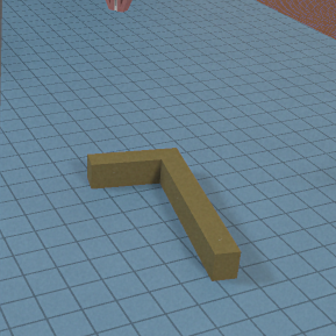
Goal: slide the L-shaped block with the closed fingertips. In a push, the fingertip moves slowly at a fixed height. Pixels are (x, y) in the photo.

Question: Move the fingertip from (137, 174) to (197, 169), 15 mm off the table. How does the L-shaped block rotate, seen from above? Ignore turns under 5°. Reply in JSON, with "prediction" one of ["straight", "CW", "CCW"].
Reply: {"prediction": "CW"}
